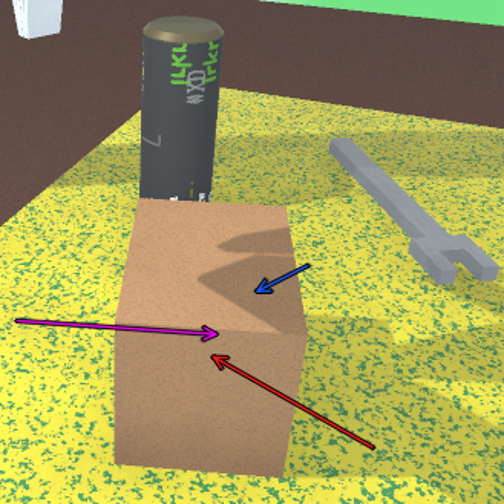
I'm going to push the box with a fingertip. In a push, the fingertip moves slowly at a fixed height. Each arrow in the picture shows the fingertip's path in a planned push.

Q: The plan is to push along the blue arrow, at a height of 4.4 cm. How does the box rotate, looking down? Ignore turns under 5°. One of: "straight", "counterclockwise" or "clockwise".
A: counterclockwise
